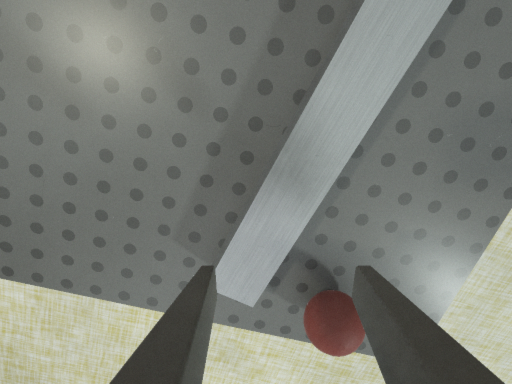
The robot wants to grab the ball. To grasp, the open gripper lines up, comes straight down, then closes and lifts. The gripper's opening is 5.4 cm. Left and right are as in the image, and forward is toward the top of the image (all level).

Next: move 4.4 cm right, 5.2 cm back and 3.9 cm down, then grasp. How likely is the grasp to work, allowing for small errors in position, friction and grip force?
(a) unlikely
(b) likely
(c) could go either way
c

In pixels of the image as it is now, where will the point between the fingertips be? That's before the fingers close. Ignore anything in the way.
(350, 311)
